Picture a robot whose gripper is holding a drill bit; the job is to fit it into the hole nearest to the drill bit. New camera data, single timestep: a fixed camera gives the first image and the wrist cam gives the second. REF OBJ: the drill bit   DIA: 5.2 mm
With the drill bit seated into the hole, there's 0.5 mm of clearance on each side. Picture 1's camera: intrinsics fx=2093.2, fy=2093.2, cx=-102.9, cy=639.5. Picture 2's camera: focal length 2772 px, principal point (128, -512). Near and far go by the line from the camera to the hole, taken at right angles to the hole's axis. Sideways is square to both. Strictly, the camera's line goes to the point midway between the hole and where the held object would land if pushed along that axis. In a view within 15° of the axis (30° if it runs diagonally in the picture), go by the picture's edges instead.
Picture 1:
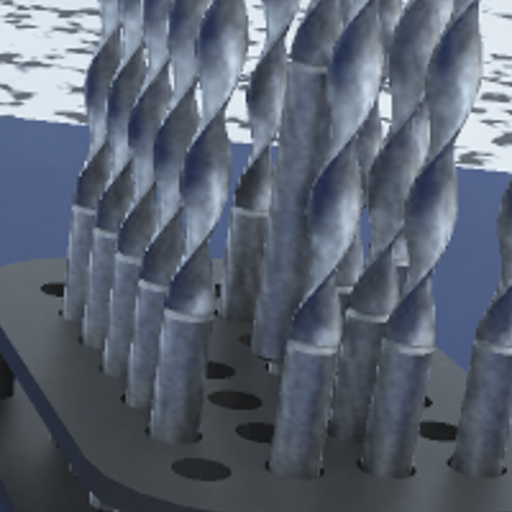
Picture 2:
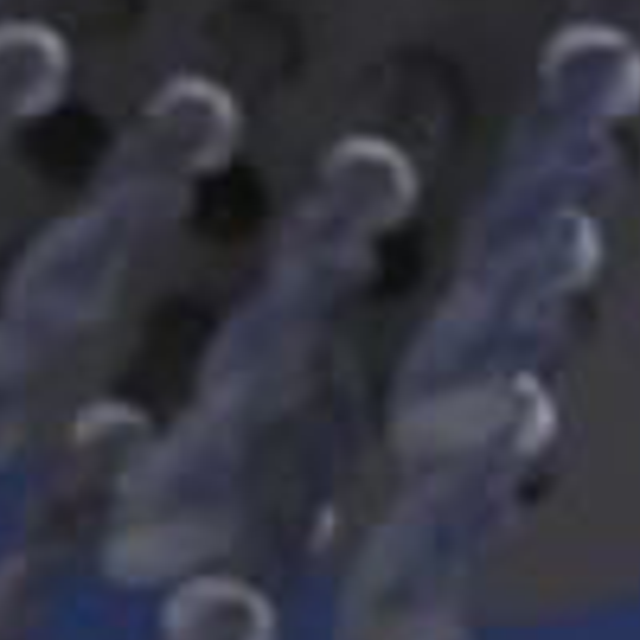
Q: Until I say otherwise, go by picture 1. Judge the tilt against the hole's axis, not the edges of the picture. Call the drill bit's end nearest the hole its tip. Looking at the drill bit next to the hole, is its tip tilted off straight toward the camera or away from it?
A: Its tip is tilted off away from the camera.
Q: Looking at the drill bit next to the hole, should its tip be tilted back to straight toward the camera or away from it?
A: Its tip should be tilted back toward the camera.
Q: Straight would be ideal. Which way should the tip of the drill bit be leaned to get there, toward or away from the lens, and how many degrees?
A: Toward the lens, 3°
